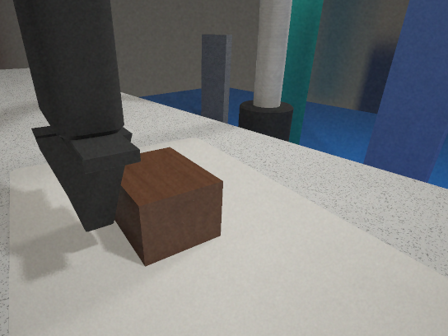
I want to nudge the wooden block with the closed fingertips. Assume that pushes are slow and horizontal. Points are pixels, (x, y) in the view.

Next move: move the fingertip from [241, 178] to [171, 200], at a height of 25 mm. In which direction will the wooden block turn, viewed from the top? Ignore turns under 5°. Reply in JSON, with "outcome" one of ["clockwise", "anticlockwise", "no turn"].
{"outcome": "clockwise"}
